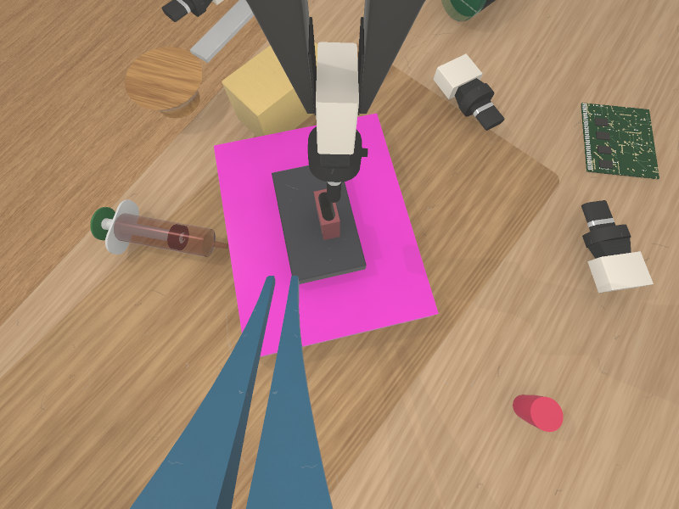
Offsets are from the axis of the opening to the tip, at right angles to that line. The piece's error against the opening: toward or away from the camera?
Toward

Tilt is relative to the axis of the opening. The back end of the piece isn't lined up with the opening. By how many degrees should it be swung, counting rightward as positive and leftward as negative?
-3°

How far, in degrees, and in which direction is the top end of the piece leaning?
3° to the right

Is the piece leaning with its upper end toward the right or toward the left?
Its upper end is leaning toward the right.

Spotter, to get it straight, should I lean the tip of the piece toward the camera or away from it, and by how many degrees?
Away from the camera, 9°

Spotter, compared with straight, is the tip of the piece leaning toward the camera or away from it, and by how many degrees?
Toward the camera, 9°

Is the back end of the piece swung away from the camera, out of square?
Yes

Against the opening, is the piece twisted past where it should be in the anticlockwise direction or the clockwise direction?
clockwise

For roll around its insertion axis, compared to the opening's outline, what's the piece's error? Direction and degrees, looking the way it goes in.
Clockwise 13°

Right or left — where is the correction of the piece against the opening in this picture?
Left
